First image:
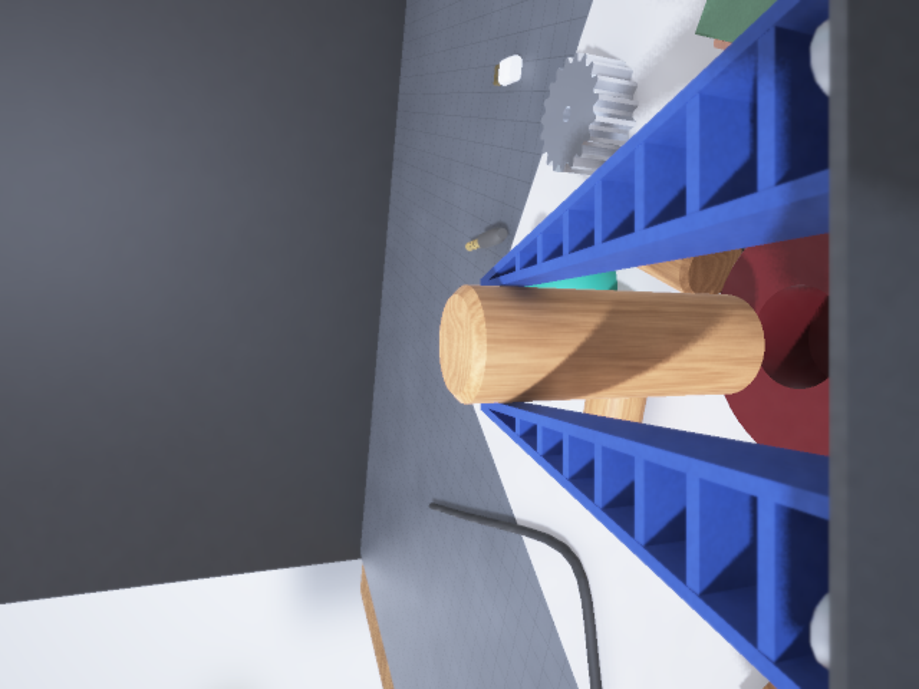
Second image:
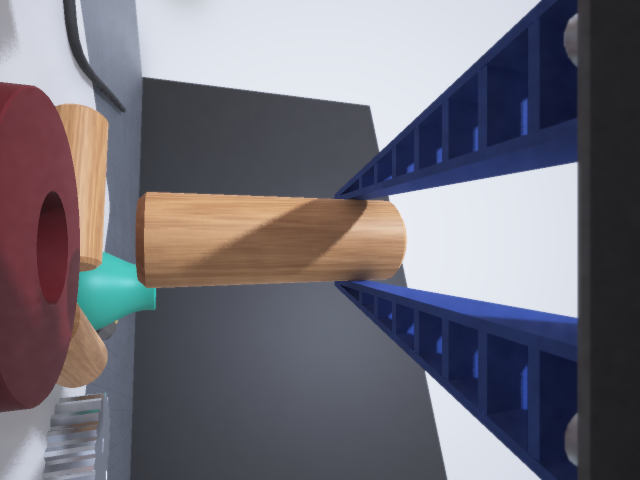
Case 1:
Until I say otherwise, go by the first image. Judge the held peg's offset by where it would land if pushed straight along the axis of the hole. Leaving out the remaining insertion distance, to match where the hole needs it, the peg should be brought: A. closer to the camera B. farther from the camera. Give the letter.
A
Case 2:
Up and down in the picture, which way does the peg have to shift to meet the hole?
Up
